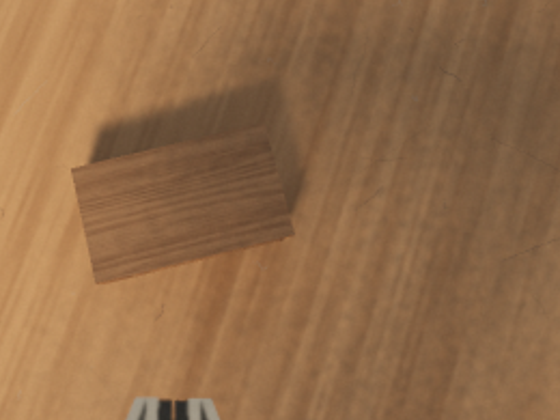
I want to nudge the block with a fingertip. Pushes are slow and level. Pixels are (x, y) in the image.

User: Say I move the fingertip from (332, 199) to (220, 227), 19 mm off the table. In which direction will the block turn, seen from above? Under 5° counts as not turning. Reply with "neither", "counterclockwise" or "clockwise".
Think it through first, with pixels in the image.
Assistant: In the image, it goes mostly left.
The center of mass is at (181, 206).
The push's line passes below the center of mass.
Pushing left, below the center of mass, turns it clockwise.
Answer: clockwise
